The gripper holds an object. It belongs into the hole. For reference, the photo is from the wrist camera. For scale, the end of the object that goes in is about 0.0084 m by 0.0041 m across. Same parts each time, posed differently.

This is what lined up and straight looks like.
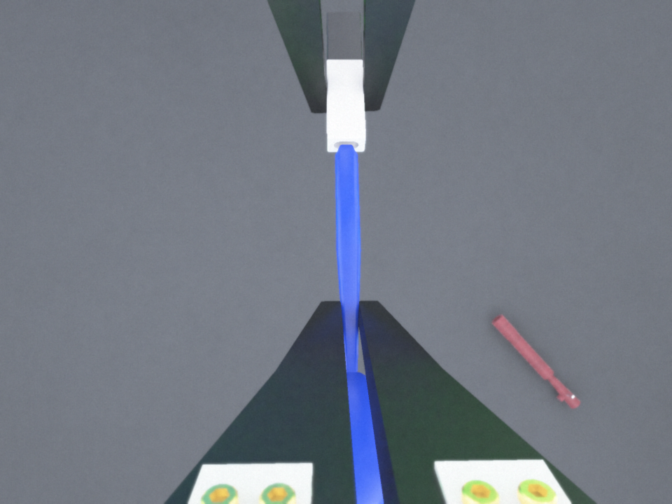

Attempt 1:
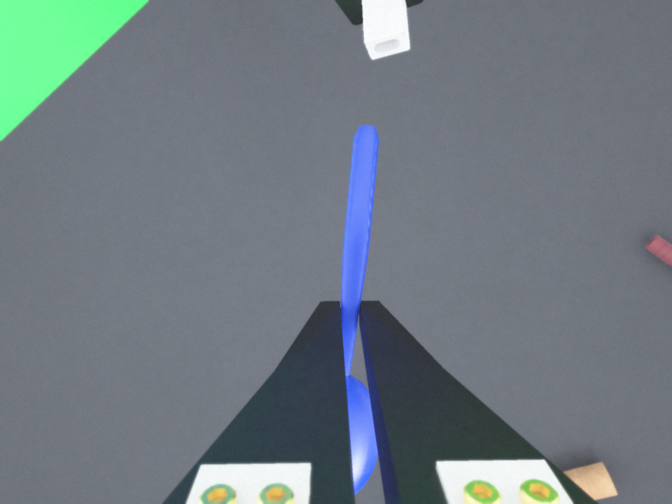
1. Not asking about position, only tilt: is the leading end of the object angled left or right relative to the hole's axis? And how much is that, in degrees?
right, 9°
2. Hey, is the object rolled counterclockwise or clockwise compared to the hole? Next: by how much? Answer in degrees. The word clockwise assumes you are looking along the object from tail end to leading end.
clockwise, 18°
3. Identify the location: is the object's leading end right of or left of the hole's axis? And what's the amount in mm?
left, 8.4 mm
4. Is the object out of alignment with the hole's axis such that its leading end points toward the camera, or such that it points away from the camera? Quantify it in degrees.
toward, 16°
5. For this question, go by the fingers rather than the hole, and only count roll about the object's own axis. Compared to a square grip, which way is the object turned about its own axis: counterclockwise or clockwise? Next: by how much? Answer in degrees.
counterclockwise, 4°
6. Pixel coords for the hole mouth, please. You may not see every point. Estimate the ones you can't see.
(387, 46)
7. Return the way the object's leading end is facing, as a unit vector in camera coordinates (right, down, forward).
[0.10, -1.00, 0.03]
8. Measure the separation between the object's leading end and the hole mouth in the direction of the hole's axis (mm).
30.3 mm

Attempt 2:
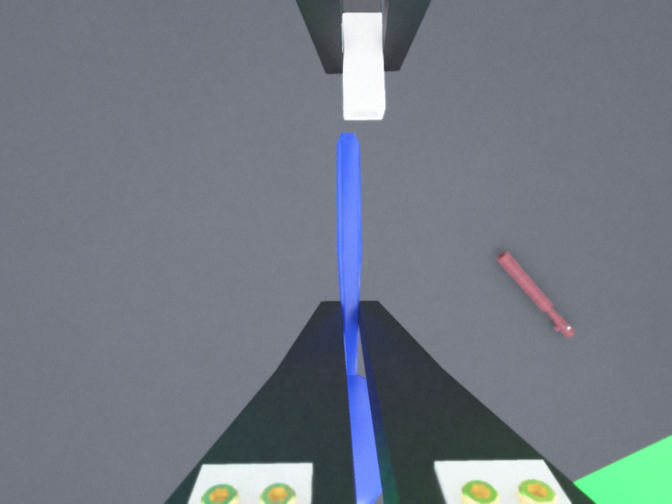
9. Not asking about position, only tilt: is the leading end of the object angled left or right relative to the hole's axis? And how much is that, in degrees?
right, 1°
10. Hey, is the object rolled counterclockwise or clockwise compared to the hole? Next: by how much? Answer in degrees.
clockwise, 12°
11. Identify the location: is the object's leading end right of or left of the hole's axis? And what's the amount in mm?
left, 5.9 mm
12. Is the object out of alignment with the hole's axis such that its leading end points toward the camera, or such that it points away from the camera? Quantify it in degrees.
away, 3°
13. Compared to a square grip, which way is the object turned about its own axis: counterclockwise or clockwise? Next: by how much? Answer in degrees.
clockwise, 12°
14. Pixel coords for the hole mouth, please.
(364, 114)
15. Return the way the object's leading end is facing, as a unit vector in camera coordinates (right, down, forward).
[-0.01, -0.98, 0.18]
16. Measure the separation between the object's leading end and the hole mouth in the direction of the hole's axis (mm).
7.4 mm

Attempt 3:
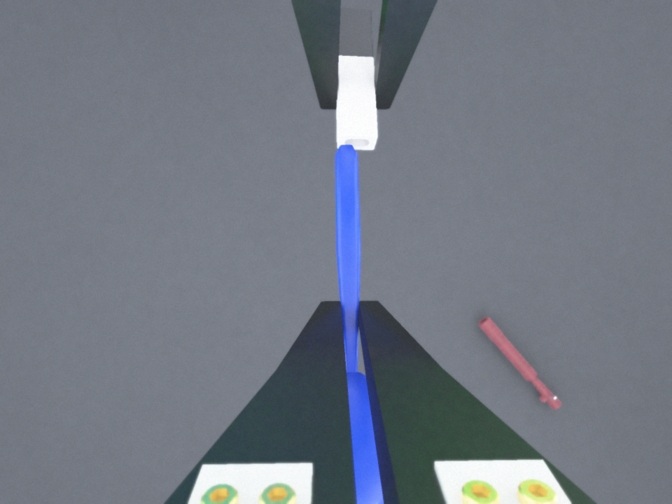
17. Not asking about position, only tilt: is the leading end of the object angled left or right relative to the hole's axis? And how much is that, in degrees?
0°
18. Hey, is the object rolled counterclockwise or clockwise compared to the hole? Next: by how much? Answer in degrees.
counterclockwise, 4°
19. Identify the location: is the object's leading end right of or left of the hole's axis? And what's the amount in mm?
left, 4.1 mm
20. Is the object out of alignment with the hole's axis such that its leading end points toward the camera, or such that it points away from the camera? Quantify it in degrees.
0°
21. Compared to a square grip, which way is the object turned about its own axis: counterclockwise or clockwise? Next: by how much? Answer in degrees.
0°
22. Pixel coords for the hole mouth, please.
(357, 142)
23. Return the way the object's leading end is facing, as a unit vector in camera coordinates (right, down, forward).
[-0.01, -0.94, 0.34]
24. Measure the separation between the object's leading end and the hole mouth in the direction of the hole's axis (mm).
0.1 mm

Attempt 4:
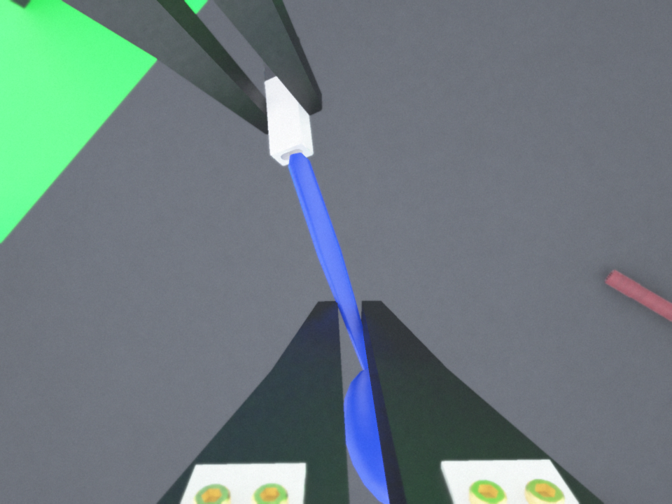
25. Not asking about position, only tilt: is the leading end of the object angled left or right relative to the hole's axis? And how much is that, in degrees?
left, 11°
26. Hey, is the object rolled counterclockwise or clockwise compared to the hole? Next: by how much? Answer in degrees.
clockwise, 31°
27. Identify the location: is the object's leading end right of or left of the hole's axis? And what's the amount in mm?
right, 1.5 mm
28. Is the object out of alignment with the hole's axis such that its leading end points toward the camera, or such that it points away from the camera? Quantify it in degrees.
toward, 1°
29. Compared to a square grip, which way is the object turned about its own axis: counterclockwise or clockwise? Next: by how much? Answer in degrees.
clockwise, 6°
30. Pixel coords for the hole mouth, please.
(292, 154)
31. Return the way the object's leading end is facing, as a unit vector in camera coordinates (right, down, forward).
[-0.31, -0.89, 0.34]
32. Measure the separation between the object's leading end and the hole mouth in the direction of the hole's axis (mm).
2.5 mm

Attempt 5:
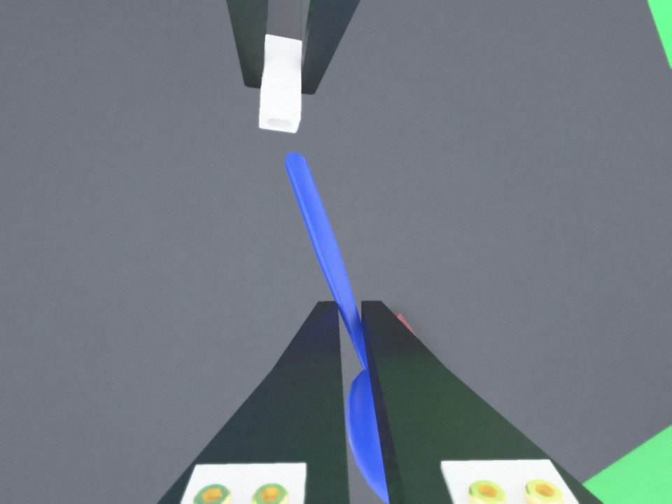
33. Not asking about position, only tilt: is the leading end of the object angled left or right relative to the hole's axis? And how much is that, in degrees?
left, 18°
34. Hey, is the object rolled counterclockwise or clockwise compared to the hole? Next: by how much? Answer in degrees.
clockwise, 2°
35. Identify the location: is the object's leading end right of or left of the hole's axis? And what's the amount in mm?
right, 5.3 mm
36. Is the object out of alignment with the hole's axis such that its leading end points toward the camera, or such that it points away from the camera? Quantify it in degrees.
away, 3°
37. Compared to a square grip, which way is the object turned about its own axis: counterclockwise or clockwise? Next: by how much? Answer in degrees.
clockwise, 16°
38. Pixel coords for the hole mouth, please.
(279, 123)
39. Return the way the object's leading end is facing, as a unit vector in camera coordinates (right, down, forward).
[-0.32, -0.89, 0.33]
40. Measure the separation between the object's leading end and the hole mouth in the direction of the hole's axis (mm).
9.6 mm

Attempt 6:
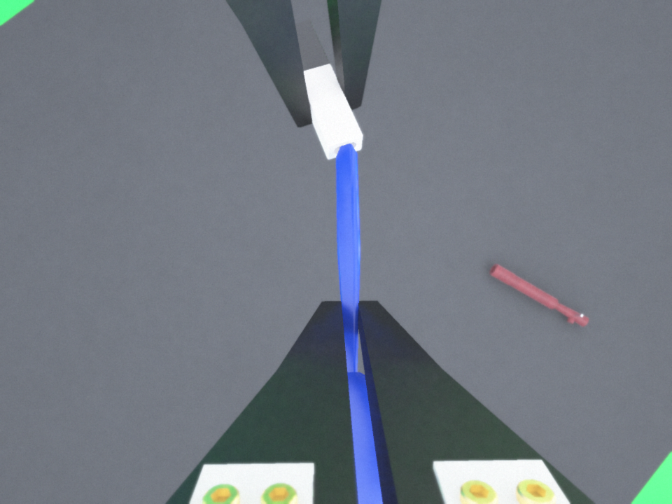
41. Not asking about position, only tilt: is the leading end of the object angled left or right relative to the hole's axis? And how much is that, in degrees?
right, 19°
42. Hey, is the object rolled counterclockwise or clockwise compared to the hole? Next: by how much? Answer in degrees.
counterclockwise, 28°
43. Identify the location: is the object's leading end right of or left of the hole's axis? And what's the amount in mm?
right, 0.7 mm
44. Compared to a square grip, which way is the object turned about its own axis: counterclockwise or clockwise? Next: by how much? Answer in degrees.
counterclockwise, 28°
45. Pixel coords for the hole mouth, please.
(345, 148)
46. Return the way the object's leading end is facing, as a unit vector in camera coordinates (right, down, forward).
[-0.01, -0.94, 0.34]
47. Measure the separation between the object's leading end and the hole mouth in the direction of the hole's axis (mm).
0.9 mm

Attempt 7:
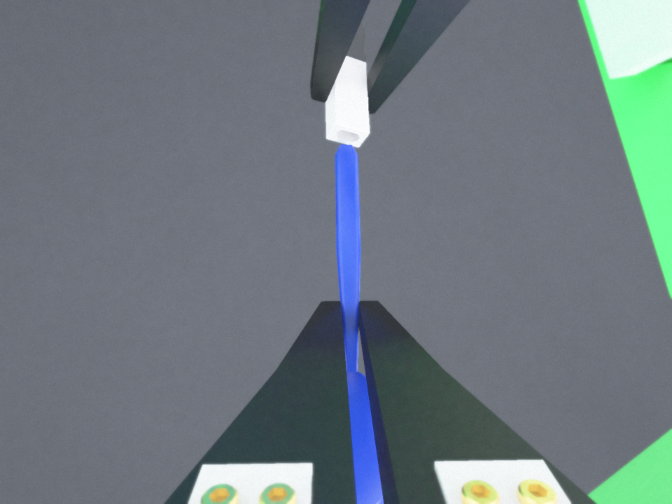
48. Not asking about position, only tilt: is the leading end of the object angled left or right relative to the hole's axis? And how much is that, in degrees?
0°
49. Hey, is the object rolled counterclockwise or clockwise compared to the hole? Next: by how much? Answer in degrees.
counterclockwise, 23°
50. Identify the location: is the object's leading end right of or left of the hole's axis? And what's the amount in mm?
left, 0.6 mm
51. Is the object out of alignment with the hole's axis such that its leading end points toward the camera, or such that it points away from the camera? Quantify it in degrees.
toward, 5°
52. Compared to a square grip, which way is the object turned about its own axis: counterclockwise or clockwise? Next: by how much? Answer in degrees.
0°
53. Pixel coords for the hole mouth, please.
(347, 136)
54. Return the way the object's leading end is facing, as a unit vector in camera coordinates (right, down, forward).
[-0.01, -0.94, 0.34]
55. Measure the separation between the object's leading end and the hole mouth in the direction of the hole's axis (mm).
3.5 mm
